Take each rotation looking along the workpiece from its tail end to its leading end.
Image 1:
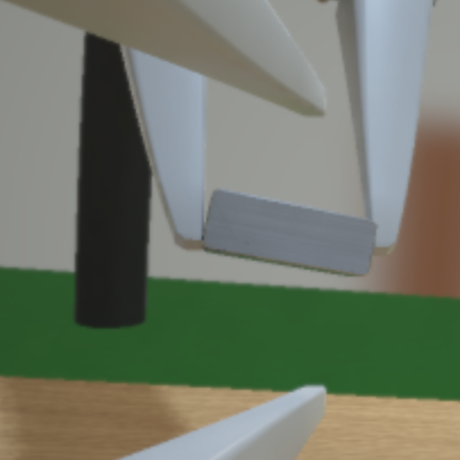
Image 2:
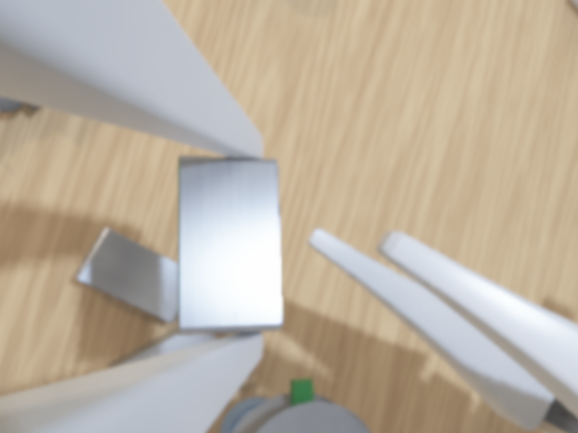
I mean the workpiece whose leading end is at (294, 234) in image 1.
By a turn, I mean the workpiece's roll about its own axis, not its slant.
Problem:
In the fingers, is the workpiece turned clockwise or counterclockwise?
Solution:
Counterclockwise
